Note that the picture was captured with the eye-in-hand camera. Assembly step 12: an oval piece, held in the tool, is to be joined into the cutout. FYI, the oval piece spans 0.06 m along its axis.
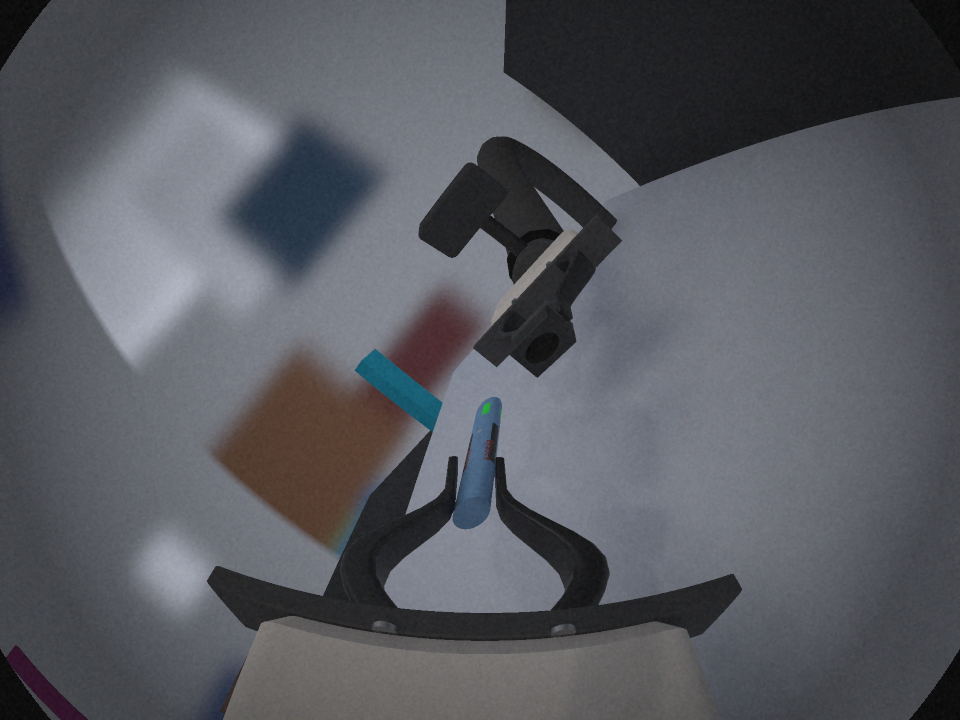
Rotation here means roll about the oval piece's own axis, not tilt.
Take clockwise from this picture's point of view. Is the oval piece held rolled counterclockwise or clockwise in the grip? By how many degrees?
26° clockwise
